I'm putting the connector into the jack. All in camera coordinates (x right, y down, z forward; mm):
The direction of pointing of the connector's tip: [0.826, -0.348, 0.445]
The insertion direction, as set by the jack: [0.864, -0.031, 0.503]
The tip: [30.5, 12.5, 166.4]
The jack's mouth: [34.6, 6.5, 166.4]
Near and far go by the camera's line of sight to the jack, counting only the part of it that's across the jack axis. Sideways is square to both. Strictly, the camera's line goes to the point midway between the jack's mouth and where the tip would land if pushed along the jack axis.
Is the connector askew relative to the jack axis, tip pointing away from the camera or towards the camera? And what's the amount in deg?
4° towards
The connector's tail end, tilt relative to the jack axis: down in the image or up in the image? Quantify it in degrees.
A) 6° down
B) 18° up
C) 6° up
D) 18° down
D
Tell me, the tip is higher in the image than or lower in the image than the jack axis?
Lower
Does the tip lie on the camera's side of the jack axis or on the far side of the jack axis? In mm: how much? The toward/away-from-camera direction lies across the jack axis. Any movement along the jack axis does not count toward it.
3 mm to the far side
